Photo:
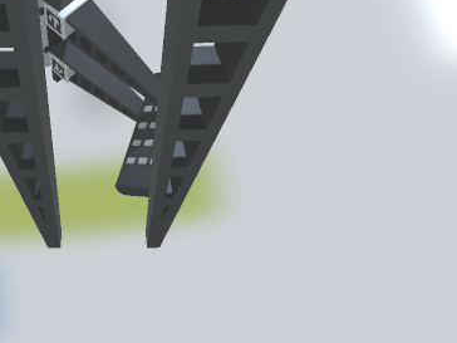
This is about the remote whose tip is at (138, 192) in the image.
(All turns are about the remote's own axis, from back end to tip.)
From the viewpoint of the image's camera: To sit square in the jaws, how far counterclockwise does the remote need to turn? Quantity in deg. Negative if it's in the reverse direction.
-32
